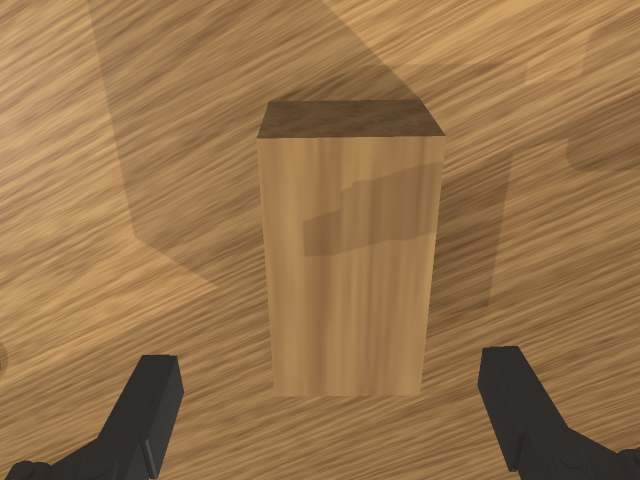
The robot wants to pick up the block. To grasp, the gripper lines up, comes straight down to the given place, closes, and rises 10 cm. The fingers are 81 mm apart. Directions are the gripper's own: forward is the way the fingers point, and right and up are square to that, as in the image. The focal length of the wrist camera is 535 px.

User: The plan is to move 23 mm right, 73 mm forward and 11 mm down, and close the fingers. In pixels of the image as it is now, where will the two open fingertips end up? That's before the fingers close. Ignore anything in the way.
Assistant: (283, 267) and (485, 261)

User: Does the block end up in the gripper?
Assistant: No.

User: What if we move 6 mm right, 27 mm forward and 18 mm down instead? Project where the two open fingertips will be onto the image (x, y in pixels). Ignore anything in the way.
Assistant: (224, 357) and (468, 351)

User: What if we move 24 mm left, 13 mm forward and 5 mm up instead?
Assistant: (105, 330) and (385, 323)
